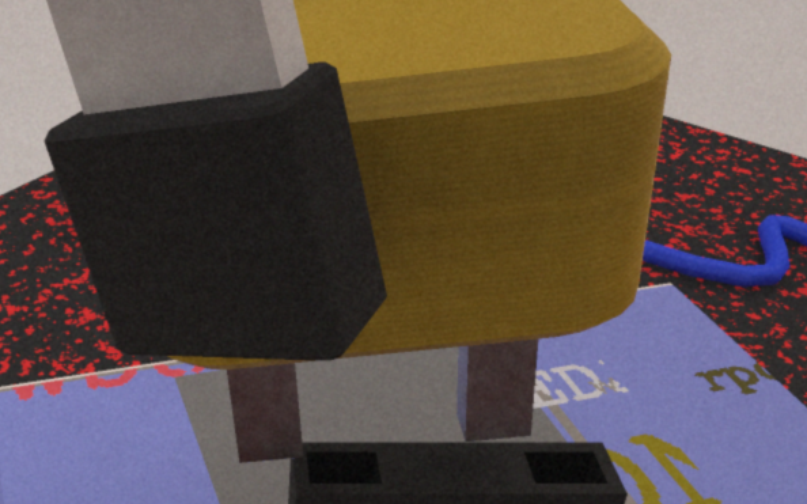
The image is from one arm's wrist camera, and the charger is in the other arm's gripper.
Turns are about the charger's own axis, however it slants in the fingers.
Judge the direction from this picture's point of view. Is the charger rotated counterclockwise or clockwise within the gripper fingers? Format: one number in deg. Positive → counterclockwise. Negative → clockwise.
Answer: 29
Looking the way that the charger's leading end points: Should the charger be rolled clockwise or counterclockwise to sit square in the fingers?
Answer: Clockwise
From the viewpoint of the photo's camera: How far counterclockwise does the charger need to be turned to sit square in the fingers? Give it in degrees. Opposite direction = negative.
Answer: -29
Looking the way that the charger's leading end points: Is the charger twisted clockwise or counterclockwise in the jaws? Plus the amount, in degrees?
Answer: Counterclockwise, 29°
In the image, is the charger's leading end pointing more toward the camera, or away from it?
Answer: Away
